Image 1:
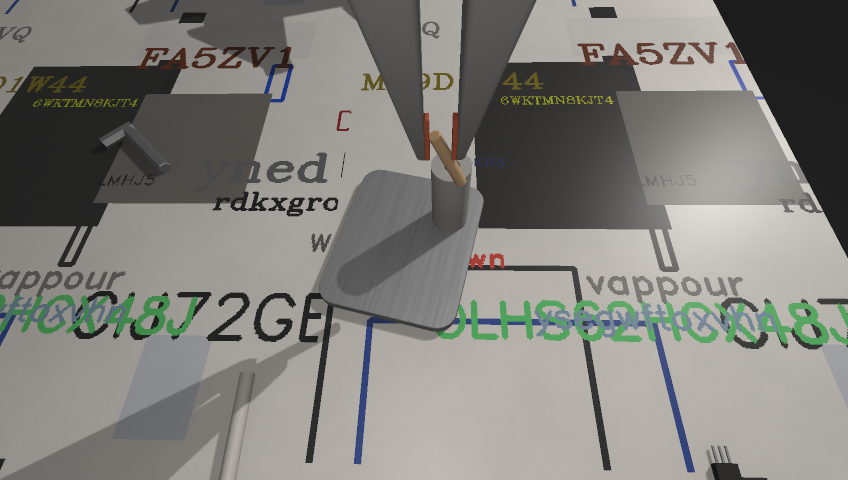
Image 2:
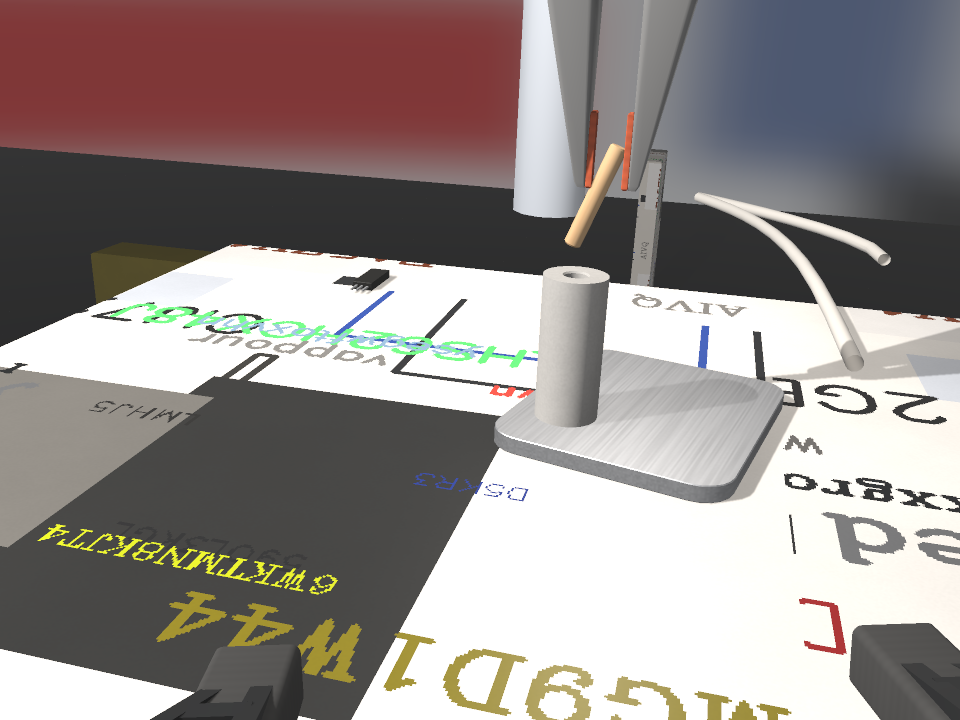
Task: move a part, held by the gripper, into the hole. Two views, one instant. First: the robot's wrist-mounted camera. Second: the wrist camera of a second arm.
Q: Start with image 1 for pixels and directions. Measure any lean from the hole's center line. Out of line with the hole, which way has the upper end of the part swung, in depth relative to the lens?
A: Toward the lens
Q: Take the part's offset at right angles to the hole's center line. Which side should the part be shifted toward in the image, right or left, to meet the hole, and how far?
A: Left, 4.6 mm
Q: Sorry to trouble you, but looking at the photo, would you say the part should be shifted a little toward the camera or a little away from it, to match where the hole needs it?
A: away
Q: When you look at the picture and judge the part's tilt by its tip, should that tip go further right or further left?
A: The tip should go further left.
